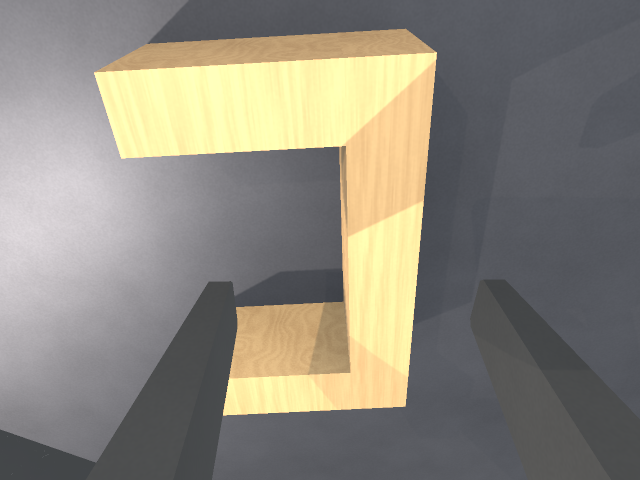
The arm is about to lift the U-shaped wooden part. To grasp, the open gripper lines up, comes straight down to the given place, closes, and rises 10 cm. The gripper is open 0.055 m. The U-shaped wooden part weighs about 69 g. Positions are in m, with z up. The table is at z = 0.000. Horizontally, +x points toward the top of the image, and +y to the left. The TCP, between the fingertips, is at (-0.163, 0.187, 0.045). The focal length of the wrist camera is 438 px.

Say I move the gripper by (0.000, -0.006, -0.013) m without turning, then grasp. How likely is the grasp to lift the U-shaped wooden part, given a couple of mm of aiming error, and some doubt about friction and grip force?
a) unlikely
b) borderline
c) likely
b
